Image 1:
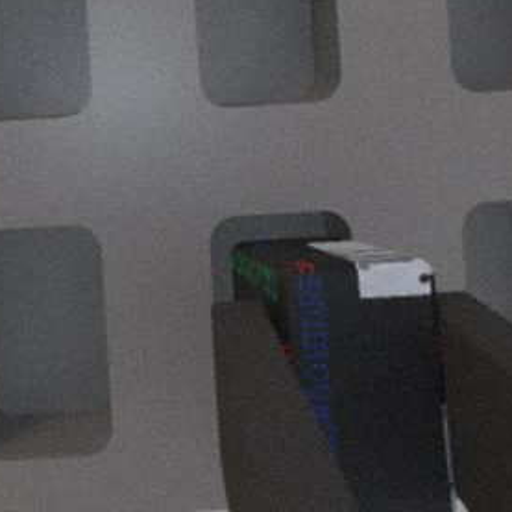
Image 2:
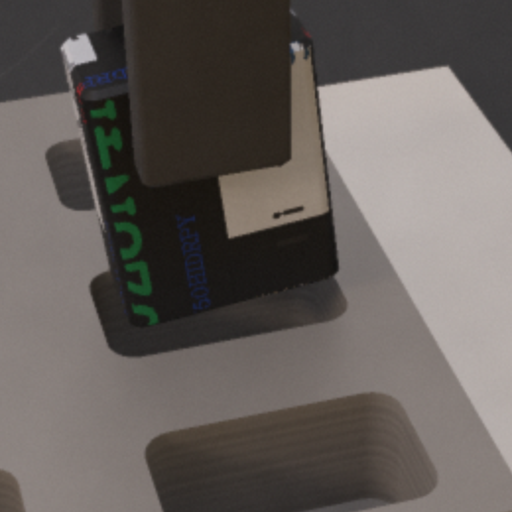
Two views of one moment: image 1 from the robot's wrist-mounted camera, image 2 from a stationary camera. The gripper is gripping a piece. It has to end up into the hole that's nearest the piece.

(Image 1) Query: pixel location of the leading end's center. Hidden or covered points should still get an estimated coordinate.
x=295, y=343

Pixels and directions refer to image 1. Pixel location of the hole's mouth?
x=286, y=329

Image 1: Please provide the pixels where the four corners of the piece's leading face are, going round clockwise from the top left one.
x=235, y=246, x=339, y=240, x=357, y=443, x=250, y=449

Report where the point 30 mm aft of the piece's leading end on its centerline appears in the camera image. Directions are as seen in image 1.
x=349, y=391

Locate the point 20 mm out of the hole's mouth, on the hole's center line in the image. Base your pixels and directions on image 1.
x=313, y=370

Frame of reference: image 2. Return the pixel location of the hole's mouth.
x=217, y=295

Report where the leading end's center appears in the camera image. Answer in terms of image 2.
x=223, y=273

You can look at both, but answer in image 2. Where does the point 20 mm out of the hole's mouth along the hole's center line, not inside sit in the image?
x=211, y=179

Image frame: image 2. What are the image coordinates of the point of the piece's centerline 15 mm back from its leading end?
x=209, y=186

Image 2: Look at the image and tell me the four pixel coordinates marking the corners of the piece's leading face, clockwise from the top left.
x=115, y=269, x=305, y=220, x=336, y=276, x=137, y=329

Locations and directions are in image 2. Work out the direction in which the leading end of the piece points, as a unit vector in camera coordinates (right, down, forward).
[0.12, 0.77, 0.62]

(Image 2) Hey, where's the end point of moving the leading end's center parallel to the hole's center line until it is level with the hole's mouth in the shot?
x=224, y=290

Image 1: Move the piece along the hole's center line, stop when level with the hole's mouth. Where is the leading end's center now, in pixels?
x=291, y=338

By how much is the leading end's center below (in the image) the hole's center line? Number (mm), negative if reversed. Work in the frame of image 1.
1.3

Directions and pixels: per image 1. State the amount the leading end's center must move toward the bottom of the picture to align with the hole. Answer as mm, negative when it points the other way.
-1.3

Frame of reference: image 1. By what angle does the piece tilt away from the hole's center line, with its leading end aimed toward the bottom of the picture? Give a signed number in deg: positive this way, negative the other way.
5

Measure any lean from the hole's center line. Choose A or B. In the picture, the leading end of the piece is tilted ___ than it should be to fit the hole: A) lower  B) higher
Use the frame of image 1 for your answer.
A

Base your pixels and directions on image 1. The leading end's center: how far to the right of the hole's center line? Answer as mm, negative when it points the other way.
0.8

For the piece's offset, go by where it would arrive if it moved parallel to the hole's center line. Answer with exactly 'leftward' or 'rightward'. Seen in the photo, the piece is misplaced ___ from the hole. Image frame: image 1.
rightward
